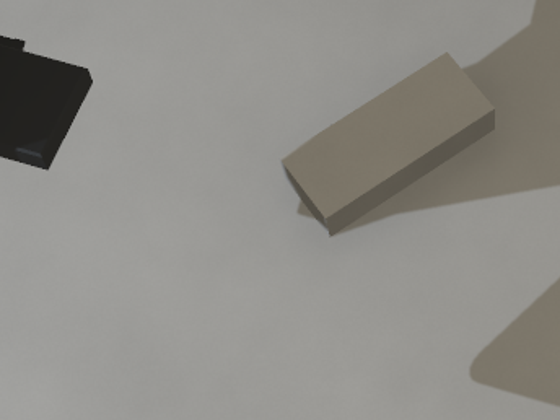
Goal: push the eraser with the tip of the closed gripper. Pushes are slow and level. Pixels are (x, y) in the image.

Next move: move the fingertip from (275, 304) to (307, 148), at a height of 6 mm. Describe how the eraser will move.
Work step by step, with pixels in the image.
In the image, it goes mostly up.
The center of mass is at (389, 143).
The push's line passes left of the center of mass.
Pushing up, left of the center of mass, turns it clockwise.
Answer: It slides, and turns clockwise by about 25° (seen from above).
